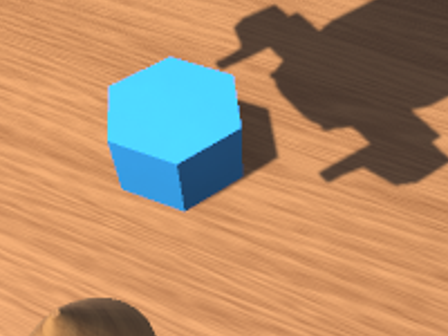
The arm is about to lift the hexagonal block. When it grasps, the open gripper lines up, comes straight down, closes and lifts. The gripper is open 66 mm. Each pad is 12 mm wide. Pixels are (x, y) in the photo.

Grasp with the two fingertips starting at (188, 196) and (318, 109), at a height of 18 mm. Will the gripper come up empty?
Yes.
